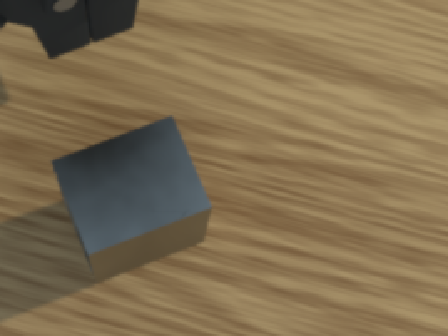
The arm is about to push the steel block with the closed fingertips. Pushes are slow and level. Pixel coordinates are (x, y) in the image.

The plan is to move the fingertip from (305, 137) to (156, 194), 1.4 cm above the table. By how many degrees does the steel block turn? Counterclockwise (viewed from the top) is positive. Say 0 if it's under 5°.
0

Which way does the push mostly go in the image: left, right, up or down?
left
